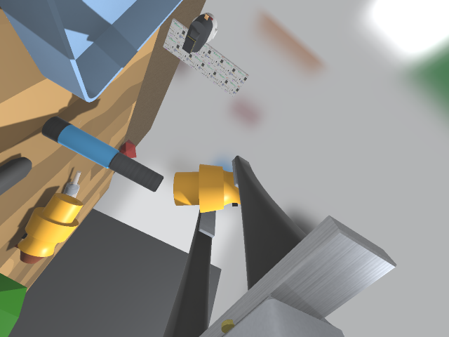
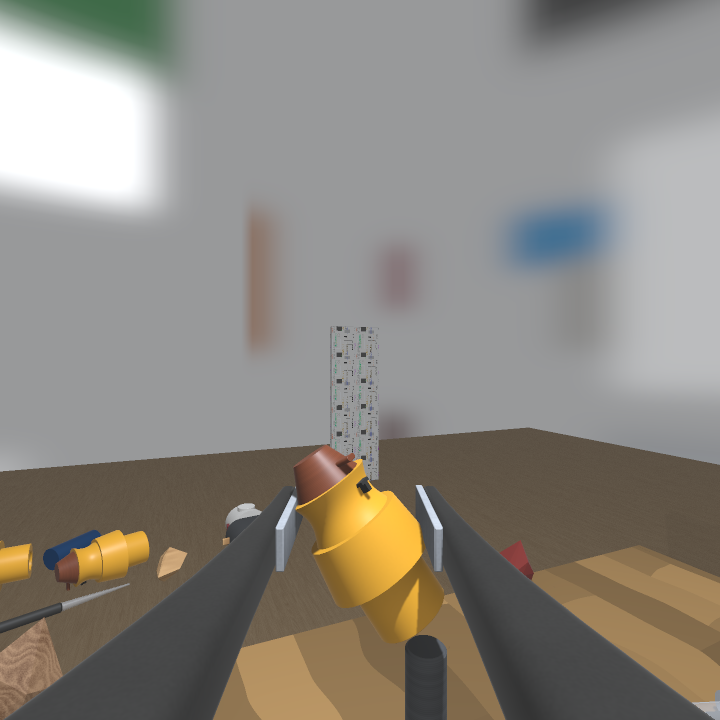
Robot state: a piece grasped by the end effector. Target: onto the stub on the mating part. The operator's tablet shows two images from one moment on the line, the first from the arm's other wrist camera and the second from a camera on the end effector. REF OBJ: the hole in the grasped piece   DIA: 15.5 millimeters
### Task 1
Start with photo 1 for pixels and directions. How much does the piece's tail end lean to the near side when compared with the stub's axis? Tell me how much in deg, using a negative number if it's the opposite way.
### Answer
17

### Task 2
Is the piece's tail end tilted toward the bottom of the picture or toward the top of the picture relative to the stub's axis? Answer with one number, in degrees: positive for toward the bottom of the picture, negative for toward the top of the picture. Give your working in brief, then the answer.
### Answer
Leading end at [176, 188]
30 mm back along its center line: [214, 187]
If it were straight, that would be at [208, 206]
The difference has a component of 18.5 px toward the top of the picture
At about 1.25 px/mm, that's 18.5 / 1.25 = 14.8 mm
Its tail end leans asin(14.8 / 30) = 30° that way, so its leading end points toward the bottom of the picture
Answer: -30

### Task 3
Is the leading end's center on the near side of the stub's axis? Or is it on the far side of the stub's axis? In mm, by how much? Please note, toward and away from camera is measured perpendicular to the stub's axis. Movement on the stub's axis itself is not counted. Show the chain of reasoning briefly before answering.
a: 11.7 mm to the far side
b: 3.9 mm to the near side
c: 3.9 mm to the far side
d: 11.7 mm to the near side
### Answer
Photo 1: leading end at [176, 188], stub at [159, 184]
Photo 2: leading end at [412, 612], stub at [425, 646]
Let g be the gap along the axis, d the offset away from photo 1's camera, and s the offset downward in photo 1
s ≈ -3.3 mm
In photo 1 it looks 12.6 mm out along the axis: 1.0 g - 0.02 d = 12.6
In photo 2 it looks 9.3 mm out along the axis: 0.84 g + 0.5 d - 0.22 s = 9.3
Solving: g = 12.5 mm, d = -3.9 mm
Answer: b
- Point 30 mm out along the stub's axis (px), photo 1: [192, 202]
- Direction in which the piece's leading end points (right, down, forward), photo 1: [-1.00, 0.02, -0.05]
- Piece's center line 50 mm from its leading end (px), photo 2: [331, 488]
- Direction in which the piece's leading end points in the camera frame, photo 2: [0.56, 0.83, -0.05]
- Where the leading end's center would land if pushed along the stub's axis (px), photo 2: [412, 649]
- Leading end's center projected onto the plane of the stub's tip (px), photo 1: [162, 181]
